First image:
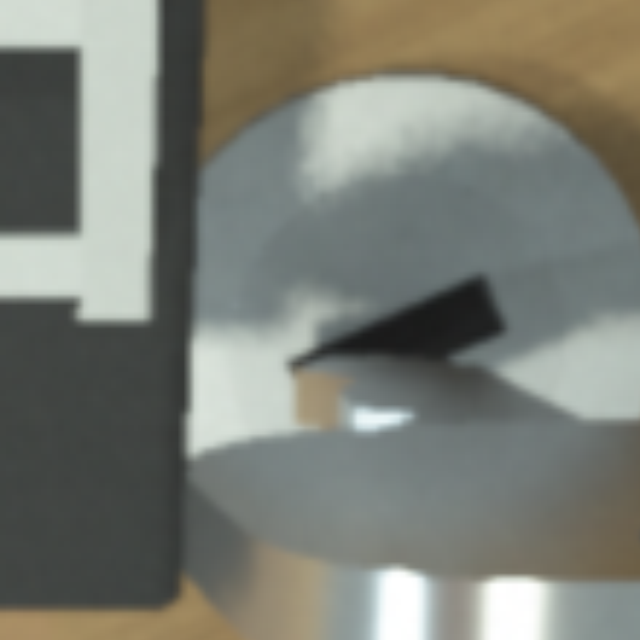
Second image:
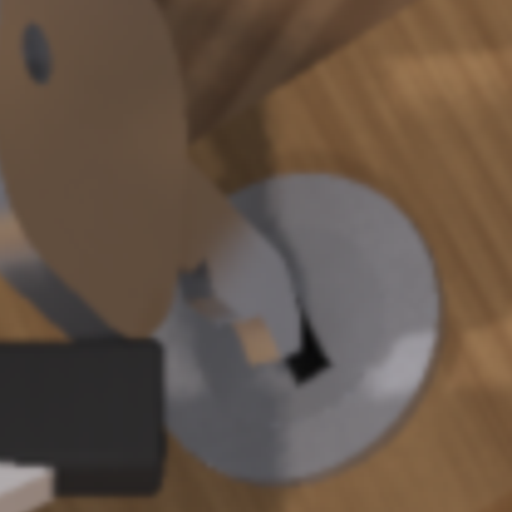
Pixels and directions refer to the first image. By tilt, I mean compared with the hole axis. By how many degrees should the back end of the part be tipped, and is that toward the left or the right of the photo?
9.0°, toward the left.
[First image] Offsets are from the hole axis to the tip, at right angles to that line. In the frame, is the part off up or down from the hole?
down
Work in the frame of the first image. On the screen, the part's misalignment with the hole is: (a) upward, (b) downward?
(b) downward
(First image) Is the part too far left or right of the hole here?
left
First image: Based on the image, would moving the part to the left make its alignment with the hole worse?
Yes
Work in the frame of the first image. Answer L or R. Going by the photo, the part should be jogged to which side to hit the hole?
R
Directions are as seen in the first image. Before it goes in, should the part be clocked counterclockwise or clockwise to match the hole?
counterclockwise
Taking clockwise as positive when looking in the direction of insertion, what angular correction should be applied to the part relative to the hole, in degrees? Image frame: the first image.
-24.8°
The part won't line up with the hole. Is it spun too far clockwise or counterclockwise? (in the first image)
It's spun 24.8° too far clockwise.
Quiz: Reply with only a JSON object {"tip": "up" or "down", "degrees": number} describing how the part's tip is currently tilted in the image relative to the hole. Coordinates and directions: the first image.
{"tip": "down", "degrees": 4.1}
